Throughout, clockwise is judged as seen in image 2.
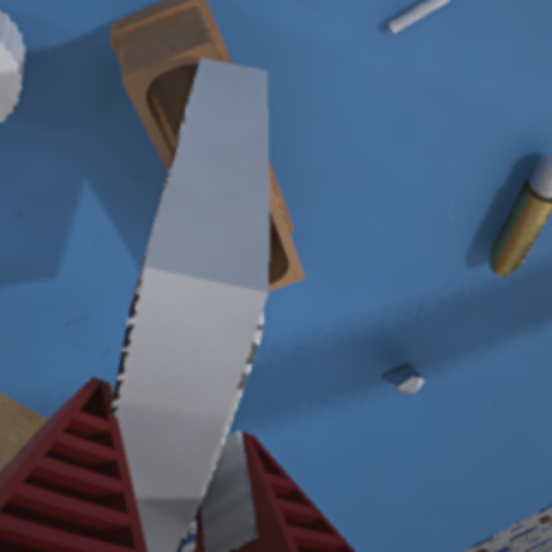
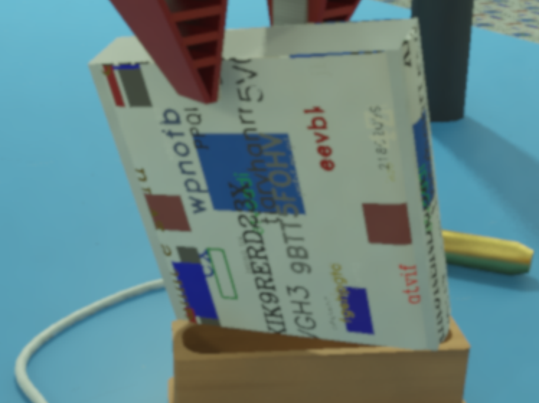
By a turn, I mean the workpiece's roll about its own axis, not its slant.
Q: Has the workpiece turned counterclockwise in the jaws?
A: Yes
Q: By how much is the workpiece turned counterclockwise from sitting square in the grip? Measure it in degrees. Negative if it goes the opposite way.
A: 27
